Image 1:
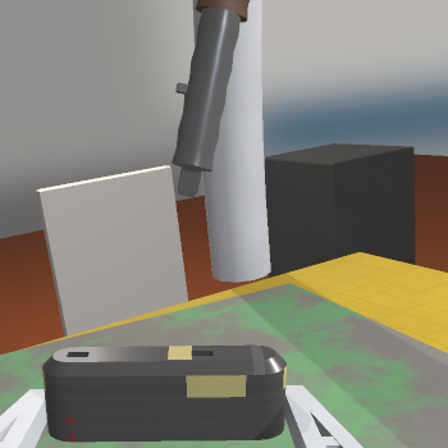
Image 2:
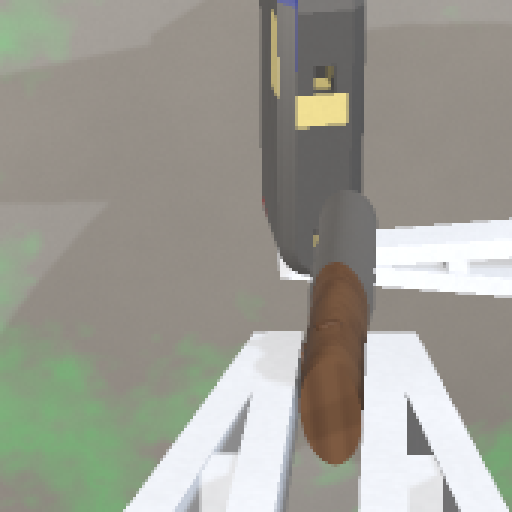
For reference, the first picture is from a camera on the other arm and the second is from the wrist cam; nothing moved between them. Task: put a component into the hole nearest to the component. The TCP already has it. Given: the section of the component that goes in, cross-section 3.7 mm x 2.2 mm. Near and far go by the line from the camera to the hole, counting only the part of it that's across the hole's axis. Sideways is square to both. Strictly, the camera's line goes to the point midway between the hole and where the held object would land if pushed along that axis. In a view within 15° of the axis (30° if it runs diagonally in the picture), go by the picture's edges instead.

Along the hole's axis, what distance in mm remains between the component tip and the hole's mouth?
30 mm
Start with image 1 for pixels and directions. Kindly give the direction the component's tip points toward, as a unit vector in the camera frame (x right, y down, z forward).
[-0.19, 0.98, 0.08]
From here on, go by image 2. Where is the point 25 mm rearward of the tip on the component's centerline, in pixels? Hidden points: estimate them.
(343, 281)
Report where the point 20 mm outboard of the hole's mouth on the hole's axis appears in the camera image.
(358, 146)
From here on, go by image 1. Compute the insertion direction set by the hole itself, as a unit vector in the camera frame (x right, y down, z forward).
[0.01, 0.95, 0.32]
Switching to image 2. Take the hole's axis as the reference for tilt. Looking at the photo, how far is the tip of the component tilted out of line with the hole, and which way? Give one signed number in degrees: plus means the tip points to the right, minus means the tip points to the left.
8°
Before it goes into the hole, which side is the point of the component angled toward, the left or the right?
It's angled toward the right.
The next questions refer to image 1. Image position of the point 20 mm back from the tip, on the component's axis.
(207, 87)
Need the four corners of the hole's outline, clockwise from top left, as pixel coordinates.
(191, 350), (212, 350), (213, 355), (191, 356)
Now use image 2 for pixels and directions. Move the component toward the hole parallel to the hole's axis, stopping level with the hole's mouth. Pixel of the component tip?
(301, 100)
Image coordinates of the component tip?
(349, 208)
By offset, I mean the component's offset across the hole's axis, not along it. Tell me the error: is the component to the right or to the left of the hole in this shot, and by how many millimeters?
To the left, 4 millimeters
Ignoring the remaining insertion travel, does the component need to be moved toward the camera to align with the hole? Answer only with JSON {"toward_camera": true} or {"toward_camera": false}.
{"toward_camera": true}
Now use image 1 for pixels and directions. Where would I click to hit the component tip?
(186, 195)
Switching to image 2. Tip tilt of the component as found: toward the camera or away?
As found, the tip is tilted 16° away from the camera.
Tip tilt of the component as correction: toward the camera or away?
As correction, the tip should be tilted 16° toward the camera.
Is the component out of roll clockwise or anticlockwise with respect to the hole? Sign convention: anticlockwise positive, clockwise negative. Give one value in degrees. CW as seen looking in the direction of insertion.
6
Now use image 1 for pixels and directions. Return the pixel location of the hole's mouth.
(202, 353)
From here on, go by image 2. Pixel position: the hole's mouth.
(325, 80)
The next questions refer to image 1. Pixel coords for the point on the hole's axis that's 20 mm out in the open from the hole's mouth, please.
(201, 253)
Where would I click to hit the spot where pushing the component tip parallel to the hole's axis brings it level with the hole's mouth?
(188, 347)
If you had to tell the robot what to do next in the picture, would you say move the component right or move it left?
I'd say move it right.
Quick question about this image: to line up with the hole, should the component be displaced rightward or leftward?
It should be displaced rightward.
